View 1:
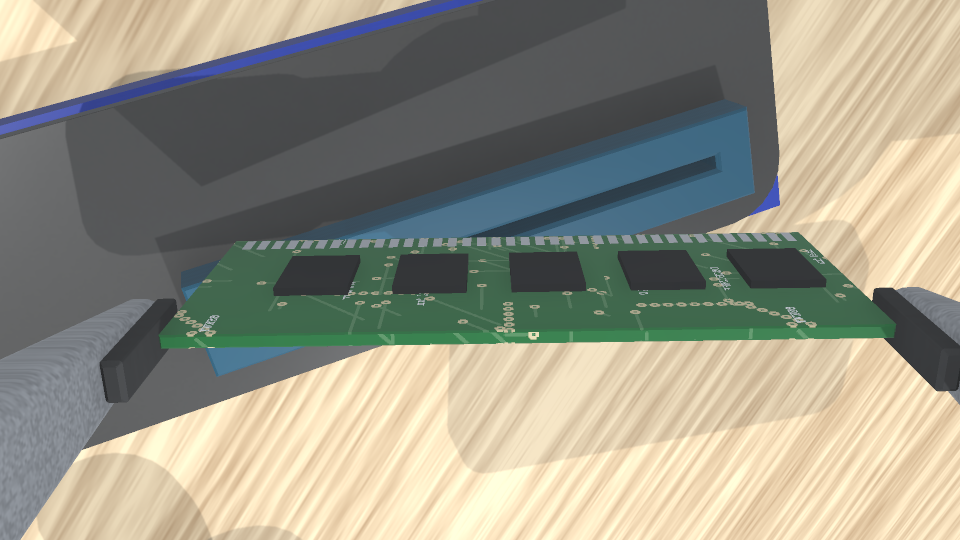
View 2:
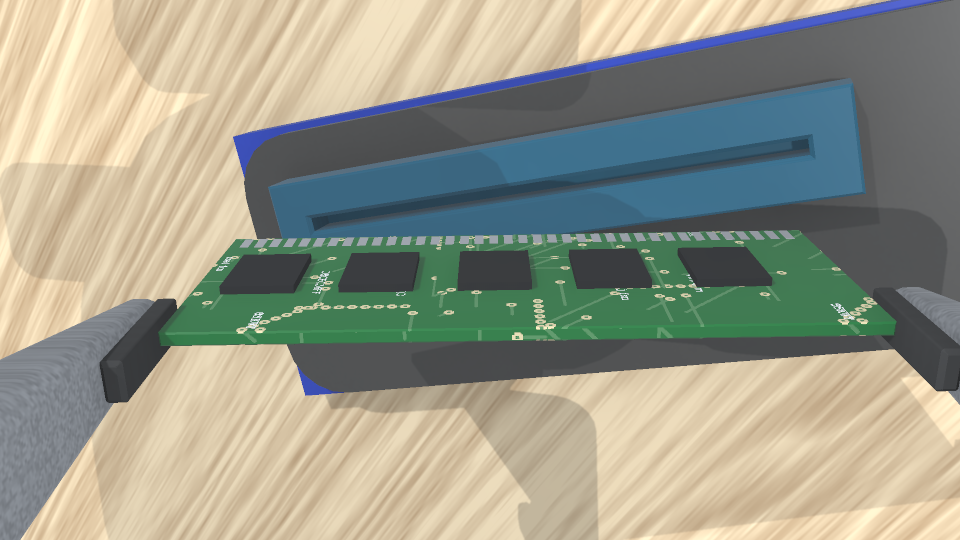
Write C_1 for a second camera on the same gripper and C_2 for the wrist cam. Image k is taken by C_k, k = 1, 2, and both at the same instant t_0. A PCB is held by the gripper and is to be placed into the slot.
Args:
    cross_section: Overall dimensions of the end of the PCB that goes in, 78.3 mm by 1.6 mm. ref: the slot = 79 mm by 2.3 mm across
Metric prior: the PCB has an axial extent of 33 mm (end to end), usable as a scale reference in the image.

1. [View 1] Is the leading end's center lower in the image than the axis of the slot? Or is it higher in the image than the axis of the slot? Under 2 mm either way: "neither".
higher

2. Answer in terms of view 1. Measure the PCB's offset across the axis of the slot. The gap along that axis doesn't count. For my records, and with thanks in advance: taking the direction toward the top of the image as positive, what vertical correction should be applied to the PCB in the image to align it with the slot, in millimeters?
-4 mm

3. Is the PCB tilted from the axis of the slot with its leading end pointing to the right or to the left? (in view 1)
right

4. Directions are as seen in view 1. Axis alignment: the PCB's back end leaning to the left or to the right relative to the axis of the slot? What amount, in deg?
left, 18 deg

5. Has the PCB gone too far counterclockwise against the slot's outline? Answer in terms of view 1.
No

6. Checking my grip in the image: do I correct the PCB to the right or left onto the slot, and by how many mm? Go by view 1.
Right, 1 mm

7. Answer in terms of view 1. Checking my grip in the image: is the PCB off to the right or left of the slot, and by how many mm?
Left, 1 mm

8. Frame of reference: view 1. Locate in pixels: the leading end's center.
[516, 241]

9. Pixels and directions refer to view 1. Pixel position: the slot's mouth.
[492, 237]

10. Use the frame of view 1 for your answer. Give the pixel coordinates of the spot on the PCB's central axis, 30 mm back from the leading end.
[524, 327]

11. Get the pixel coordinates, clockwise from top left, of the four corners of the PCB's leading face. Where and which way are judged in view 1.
[248, 240], [785, 231], [784, 242], [250, 251]

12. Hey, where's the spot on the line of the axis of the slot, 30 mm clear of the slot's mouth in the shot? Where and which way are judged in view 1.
[567, 313]

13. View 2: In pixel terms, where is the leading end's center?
[516, 239]

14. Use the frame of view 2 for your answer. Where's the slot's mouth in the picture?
[534, 190]

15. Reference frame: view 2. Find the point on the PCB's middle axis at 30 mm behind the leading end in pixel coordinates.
[524, 324]

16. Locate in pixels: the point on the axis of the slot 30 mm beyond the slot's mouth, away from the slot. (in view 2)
[471, 243]

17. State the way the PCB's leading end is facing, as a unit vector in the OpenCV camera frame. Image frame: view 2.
[0.01, -0.34, 0.94]

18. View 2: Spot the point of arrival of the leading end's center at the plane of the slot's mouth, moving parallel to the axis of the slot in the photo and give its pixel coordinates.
[540, 216]

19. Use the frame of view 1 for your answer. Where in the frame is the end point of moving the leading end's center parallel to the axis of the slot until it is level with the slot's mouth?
[487, 213]

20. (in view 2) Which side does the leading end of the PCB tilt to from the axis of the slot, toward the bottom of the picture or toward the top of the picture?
up
